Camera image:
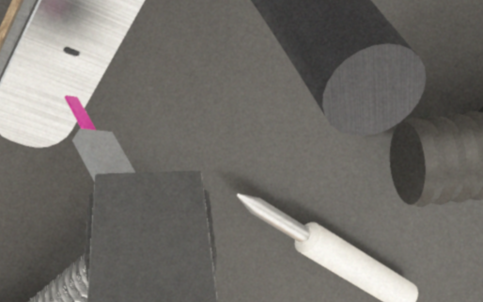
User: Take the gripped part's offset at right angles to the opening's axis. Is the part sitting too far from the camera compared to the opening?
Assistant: No
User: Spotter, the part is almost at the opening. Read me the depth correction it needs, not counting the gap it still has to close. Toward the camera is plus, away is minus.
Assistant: -1.3 mm
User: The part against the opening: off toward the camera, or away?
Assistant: toward the camera
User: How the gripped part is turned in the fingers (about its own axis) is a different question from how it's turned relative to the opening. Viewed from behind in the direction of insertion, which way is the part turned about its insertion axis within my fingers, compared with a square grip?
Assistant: Clockwise
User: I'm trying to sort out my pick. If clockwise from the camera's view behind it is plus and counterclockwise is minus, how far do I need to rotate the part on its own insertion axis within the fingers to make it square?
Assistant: -29°
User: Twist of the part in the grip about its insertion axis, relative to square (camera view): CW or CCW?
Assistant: CW
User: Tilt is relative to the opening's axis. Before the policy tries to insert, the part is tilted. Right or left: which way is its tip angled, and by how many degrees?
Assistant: Left, 11 degrees
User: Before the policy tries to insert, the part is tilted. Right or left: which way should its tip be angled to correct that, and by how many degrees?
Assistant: Right, 11 degrees
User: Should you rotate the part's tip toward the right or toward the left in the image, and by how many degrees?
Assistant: Toward the right, 11°
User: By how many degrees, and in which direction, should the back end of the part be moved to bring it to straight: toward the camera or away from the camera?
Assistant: 17°, toward the camera
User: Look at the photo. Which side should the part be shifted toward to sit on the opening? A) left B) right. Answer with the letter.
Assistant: B
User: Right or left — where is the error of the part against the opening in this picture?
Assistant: Left
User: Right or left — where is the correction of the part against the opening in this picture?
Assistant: Right
